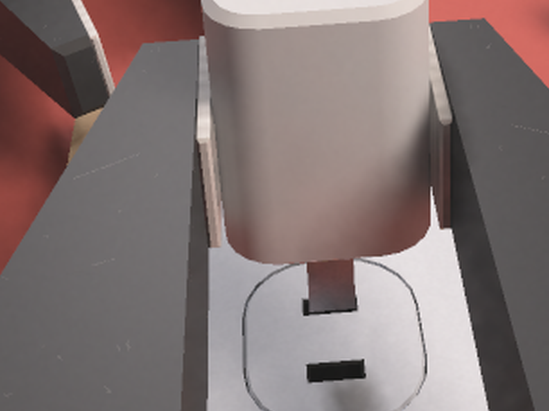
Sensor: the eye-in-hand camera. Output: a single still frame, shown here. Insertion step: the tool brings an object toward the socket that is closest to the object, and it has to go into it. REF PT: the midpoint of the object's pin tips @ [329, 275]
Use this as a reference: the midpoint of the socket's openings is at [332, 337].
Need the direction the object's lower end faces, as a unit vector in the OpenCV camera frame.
[0.04, 0.88, 0.47]
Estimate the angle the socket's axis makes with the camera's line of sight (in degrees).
44
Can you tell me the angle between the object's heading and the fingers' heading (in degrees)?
90
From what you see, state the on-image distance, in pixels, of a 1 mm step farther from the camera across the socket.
5.2
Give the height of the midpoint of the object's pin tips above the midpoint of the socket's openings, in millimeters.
12
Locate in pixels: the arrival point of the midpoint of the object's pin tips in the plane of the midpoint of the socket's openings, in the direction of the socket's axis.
[333, 336]
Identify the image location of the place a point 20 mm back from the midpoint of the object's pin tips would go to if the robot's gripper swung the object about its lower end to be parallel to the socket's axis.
[323, 163]
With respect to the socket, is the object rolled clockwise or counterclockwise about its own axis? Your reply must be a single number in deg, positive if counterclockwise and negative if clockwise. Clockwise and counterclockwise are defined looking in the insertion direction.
0
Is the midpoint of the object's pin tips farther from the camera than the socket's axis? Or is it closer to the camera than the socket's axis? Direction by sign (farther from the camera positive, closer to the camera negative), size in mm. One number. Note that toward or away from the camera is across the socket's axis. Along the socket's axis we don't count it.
0
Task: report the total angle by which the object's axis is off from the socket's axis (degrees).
0
